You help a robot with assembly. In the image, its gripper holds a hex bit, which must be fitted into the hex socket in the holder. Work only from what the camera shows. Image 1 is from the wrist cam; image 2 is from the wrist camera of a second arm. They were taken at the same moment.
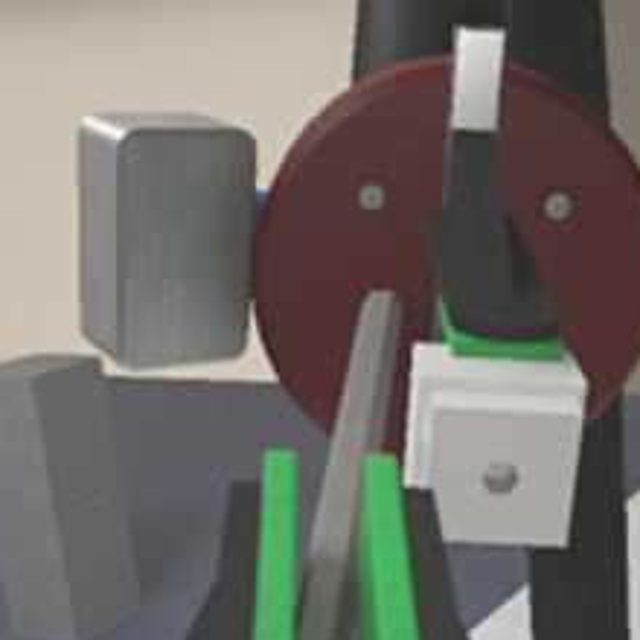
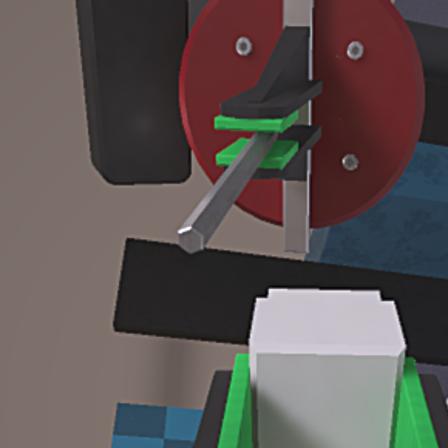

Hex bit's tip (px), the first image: (382, 306)
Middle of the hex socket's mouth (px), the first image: (500, 478)
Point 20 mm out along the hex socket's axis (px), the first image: (518, 544)
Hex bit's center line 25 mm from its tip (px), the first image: (365, 398)
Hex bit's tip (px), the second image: (190, 241)
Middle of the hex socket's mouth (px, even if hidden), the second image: (322, 341)
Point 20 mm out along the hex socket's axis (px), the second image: (320, 296)
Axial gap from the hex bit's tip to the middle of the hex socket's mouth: 2.0 mm
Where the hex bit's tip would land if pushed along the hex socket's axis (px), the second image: (188, 245)
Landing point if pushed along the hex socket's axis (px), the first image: (382, 302)

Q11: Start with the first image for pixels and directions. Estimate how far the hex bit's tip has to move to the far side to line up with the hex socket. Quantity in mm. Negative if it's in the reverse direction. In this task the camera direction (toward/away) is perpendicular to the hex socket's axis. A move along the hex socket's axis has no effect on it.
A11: 25.2

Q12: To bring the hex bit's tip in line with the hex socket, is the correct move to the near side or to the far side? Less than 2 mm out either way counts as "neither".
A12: Far side

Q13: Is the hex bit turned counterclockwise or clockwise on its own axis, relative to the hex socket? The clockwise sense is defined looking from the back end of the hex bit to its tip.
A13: Counterclockwise

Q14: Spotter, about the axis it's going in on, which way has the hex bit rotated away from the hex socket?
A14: Counterclockwise

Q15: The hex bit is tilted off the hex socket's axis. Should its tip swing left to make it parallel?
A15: Yes

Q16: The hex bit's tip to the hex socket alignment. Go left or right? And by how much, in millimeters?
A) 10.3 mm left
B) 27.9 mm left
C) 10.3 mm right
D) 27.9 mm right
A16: C

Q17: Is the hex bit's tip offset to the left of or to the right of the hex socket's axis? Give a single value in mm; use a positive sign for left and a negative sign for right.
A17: 10.3

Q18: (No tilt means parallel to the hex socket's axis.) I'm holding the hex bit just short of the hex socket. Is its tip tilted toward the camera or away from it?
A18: Toward the camera.

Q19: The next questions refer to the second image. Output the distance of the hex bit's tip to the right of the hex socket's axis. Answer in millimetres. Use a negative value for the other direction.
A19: -24.3

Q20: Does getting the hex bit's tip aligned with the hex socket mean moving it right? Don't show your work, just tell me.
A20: Yes

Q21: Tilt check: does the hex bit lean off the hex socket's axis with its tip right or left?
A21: Left
